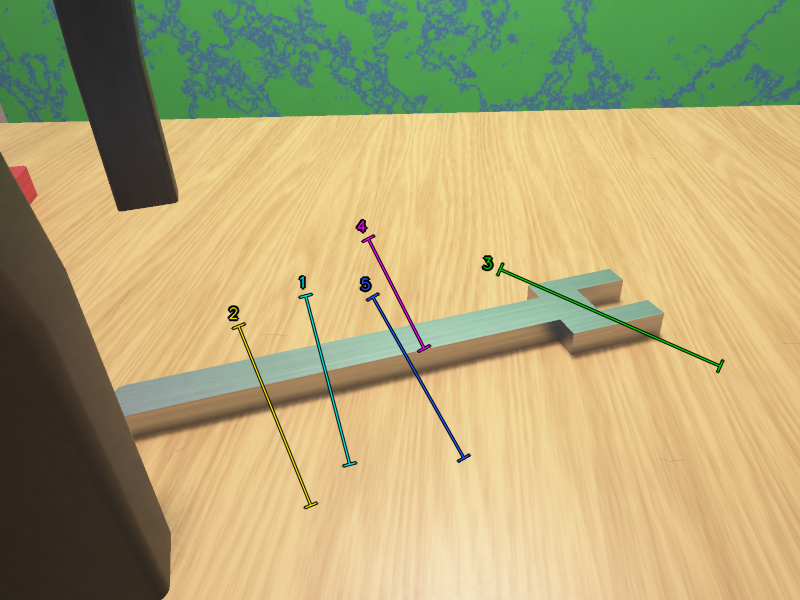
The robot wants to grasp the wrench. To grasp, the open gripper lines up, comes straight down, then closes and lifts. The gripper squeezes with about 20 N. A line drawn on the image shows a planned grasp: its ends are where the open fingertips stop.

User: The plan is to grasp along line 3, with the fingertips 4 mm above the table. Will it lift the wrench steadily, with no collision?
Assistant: No
